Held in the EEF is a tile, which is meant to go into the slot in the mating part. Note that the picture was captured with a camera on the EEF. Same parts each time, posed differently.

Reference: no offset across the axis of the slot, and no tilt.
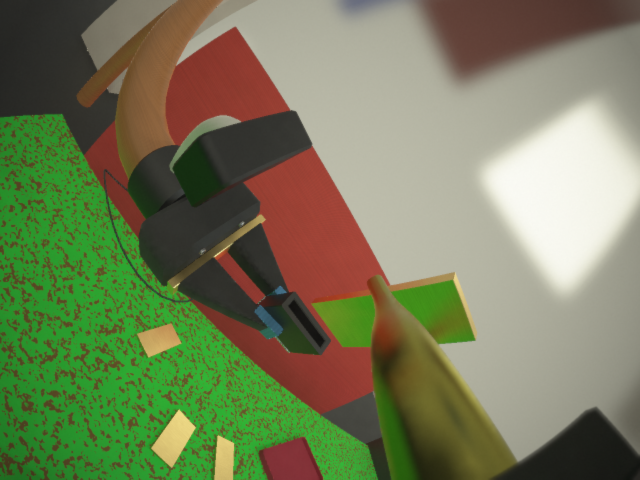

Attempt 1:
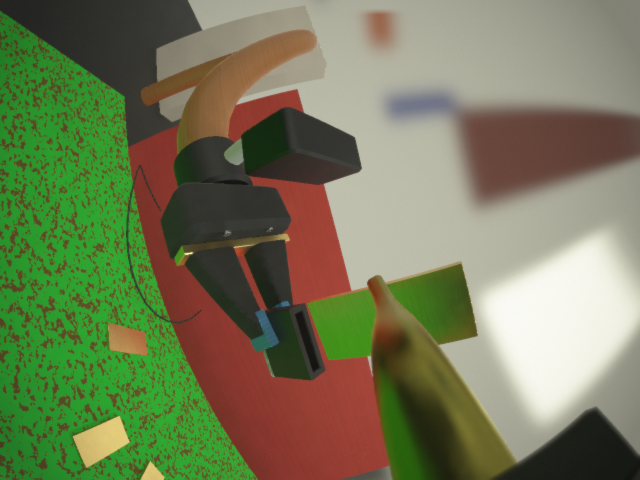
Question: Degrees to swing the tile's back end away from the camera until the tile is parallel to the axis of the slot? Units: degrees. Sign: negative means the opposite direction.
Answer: -7
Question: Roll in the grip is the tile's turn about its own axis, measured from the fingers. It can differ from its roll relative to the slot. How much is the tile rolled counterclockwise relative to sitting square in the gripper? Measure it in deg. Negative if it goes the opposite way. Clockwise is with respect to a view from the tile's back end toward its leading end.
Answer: -17
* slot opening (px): (308, 342)
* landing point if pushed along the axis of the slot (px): (305, 332)

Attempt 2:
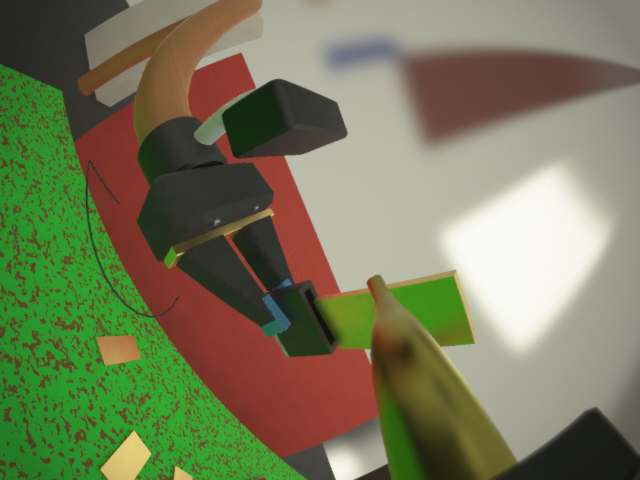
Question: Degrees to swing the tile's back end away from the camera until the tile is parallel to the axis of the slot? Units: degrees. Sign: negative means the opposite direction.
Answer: 12
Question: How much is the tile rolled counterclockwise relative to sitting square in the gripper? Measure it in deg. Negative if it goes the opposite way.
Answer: -7
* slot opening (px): (321, 317)
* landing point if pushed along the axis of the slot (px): (325, 324)

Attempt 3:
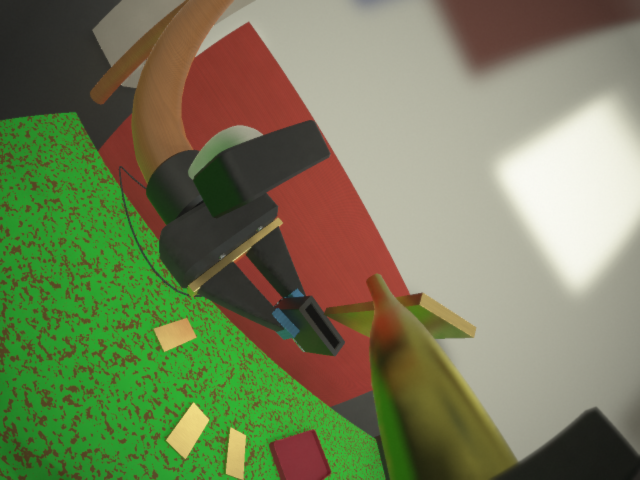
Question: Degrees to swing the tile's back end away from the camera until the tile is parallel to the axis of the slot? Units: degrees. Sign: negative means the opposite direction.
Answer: 17
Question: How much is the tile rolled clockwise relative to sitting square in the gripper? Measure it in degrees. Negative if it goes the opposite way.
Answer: -23
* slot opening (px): (323, 327)
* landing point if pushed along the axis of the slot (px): (328, 323)

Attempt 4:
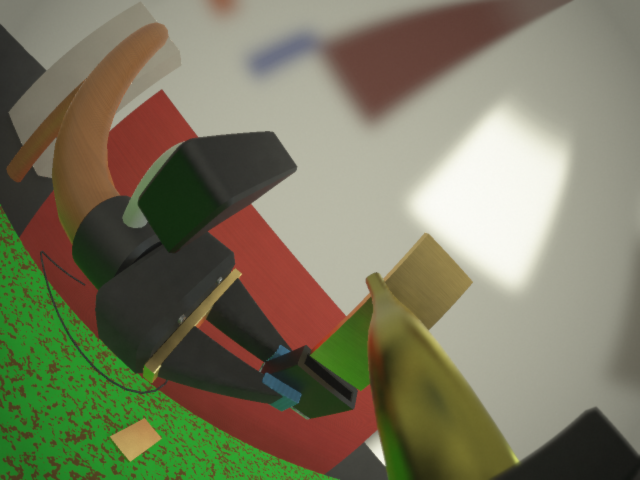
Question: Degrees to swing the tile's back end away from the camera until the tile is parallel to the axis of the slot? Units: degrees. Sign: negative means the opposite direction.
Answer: -10
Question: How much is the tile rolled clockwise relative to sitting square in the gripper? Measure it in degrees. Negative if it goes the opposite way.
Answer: 6
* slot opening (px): (330, 379)
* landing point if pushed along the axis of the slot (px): (329, 374)

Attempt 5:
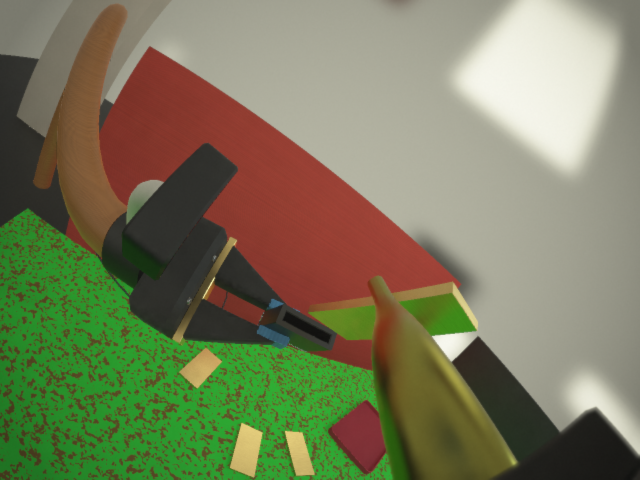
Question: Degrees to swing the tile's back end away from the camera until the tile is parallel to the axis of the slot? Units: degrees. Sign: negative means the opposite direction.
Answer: -9
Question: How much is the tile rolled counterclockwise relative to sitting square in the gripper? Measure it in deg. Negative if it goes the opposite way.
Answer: 18
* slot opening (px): (308, 328)
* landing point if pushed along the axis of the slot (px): (308, 327)

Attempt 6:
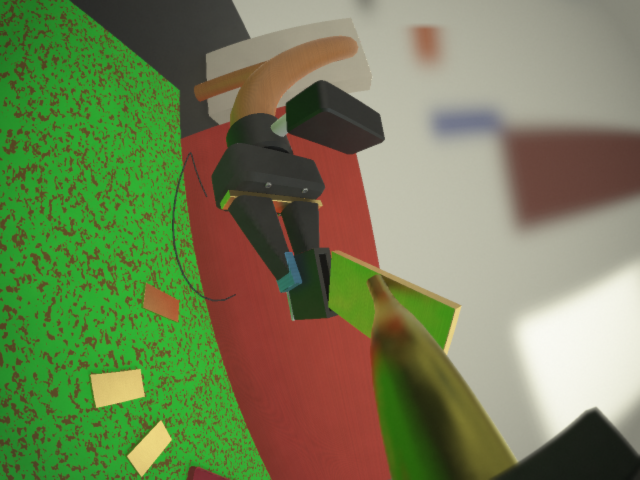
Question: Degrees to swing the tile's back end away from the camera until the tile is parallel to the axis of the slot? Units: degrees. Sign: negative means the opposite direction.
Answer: 15
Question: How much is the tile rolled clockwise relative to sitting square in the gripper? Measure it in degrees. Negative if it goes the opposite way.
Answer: 30
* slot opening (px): (328, 281)
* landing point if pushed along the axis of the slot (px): (320, 282)

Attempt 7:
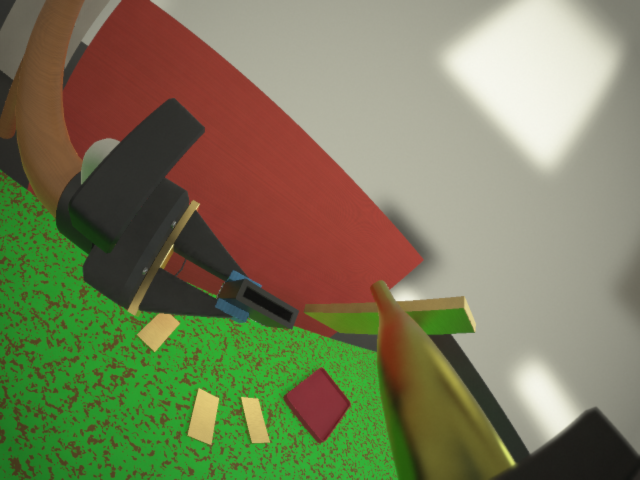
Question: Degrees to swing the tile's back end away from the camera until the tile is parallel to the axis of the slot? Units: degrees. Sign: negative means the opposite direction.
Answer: -9
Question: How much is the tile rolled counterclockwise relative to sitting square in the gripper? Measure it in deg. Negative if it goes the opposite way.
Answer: 27
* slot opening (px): (269, 305)
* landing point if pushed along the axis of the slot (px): (292, 318)
